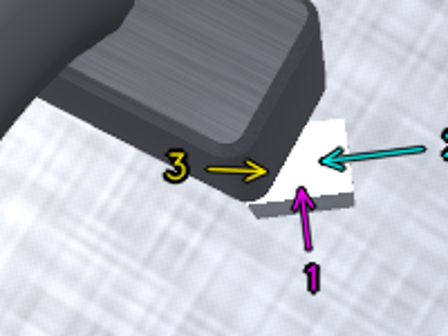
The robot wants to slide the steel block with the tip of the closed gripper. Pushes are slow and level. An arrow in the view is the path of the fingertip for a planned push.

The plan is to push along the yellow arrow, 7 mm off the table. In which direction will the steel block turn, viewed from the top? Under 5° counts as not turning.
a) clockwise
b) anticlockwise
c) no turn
c
